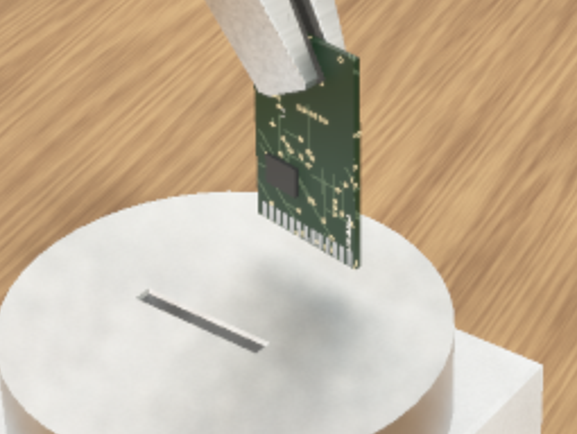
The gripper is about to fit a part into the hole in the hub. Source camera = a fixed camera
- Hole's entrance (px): (201, 320)
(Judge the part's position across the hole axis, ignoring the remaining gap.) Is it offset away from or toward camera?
Away
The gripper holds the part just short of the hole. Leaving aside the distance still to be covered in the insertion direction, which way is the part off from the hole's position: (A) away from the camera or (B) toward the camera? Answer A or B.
A
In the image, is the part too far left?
No
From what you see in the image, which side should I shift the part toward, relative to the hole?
The left
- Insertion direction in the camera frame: [0.06, 0.88, 0.47]
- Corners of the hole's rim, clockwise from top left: (139, 297), (149, 290), (264, 343), (255, 350)
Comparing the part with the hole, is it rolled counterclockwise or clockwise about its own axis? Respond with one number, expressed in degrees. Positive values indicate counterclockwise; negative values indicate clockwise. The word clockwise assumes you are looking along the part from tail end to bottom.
-9
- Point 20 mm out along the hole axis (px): (195, 233)
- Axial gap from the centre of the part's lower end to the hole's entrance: 5.4 mm
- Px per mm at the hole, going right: 5.2
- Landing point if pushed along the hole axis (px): (309, 262)
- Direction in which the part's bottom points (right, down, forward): [0.05, 0.88, 0.47]
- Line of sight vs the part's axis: 55°
